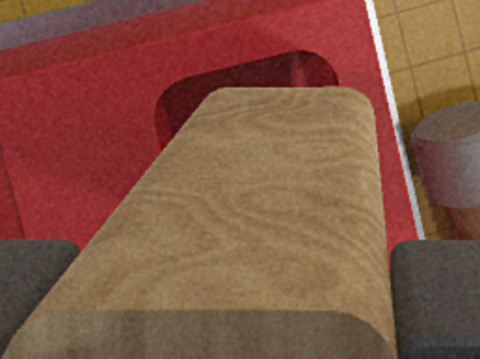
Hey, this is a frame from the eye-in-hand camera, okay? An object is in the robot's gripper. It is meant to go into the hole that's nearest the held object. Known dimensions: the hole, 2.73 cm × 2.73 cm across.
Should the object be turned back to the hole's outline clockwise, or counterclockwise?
counterclockwise
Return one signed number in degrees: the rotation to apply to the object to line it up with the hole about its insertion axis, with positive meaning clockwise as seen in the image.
-12.5
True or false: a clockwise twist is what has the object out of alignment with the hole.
True
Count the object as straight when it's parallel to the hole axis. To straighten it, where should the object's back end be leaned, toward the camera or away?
It should be leaned away from the camera.
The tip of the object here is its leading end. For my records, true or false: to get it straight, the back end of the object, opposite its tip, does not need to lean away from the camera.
False
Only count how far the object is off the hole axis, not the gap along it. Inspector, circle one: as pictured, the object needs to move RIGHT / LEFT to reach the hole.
Left
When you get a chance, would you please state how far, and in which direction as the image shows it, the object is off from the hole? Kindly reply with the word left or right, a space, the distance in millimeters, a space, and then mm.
right 3 mm
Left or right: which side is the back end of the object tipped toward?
Left
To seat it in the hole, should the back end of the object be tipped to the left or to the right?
right
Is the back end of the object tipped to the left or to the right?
left
